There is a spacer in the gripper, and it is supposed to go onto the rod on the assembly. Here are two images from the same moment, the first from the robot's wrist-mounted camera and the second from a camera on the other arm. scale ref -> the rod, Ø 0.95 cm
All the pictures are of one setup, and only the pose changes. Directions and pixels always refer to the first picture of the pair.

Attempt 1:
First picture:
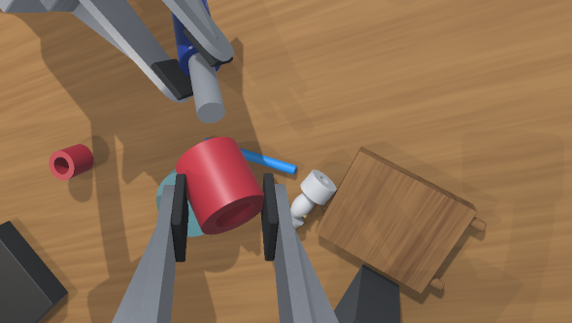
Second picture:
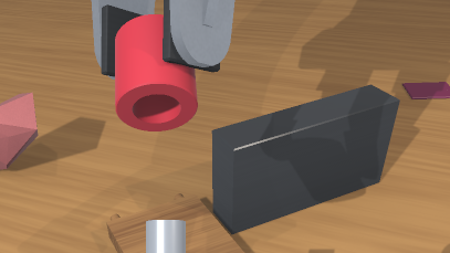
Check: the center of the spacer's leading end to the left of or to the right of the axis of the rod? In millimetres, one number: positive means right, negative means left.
-3.8

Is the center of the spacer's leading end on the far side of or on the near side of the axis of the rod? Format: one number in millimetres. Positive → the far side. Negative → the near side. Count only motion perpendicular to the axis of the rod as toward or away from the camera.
-7.5

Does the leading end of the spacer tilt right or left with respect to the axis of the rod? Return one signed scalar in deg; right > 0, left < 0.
-14

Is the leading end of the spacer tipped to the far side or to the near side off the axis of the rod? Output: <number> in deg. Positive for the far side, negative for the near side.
-12

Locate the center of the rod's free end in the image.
(211, 113)

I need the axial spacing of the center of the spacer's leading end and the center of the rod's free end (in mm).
25.0

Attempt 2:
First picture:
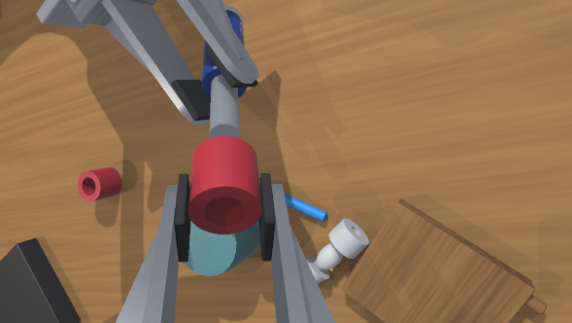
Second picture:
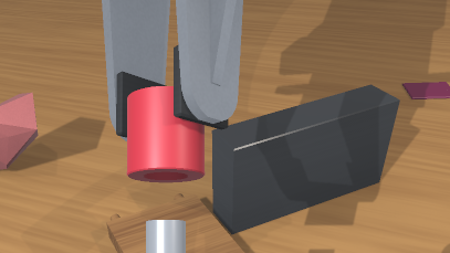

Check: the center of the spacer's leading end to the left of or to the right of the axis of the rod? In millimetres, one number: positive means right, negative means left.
0.0

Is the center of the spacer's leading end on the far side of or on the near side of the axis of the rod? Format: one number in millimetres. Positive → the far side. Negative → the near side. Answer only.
0.0

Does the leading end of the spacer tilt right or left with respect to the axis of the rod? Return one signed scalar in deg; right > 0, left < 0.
0

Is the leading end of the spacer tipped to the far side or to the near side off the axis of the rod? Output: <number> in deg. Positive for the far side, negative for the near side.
0

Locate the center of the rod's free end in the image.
(224, 135)

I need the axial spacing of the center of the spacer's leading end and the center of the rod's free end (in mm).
11.0
